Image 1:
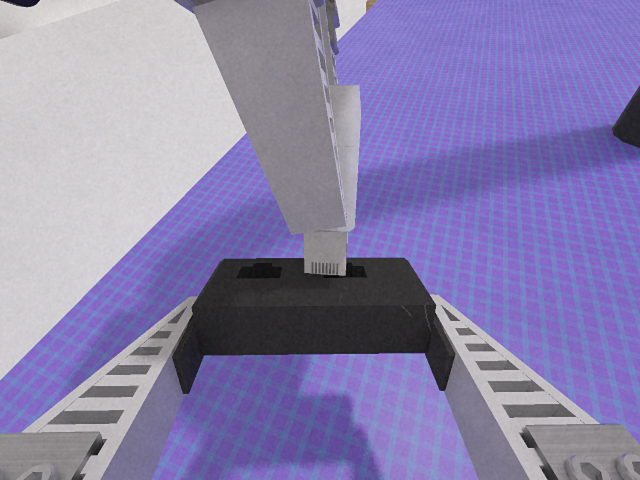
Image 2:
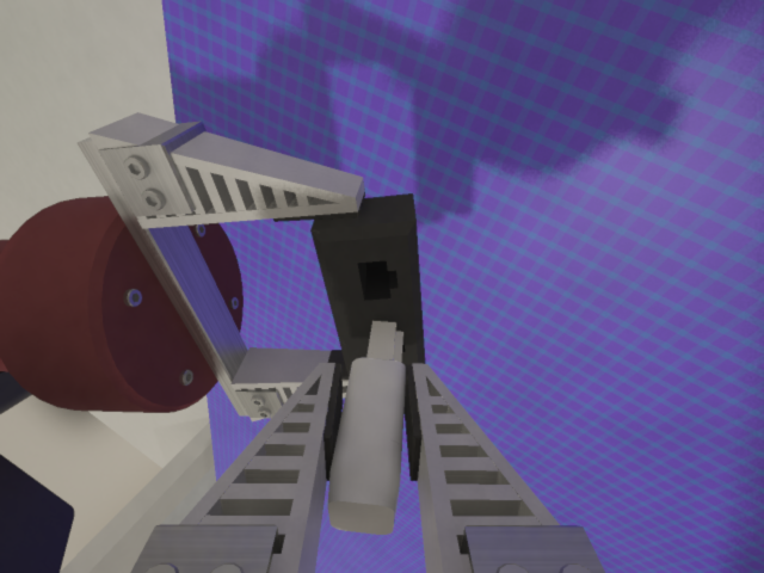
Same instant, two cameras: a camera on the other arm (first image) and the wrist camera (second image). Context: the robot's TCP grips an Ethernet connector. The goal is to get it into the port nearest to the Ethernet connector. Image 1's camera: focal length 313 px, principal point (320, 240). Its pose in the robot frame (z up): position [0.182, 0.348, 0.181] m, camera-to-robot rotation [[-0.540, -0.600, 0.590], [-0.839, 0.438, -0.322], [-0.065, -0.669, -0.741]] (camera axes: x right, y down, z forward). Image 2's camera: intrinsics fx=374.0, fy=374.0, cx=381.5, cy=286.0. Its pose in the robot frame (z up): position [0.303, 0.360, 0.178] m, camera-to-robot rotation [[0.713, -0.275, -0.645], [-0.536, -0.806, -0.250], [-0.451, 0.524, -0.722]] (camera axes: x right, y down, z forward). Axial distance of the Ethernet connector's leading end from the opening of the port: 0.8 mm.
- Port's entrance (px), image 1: (344, 271)
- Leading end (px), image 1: (325, 268)
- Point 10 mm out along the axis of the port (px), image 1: (345, 240)
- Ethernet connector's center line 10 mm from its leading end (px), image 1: (326, 238)
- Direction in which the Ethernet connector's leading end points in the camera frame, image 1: [0.00, 0.89, 0.45]
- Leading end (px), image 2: (384, 335)
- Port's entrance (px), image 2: (385, 346)
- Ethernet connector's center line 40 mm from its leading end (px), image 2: (366, 474)
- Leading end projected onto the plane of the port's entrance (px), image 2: (384, 333)
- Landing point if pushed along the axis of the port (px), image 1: (325, 271)
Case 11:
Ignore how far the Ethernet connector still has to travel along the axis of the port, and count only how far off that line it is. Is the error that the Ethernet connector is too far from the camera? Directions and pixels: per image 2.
No
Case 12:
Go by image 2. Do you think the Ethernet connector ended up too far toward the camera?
Yes
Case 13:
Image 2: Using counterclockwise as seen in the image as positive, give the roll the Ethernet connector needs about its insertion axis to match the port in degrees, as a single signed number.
8
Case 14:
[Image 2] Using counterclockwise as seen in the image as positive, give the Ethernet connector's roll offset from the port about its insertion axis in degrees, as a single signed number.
-8
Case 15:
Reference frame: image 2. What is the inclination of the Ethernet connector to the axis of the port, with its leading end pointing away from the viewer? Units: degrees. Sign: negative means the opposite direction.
0
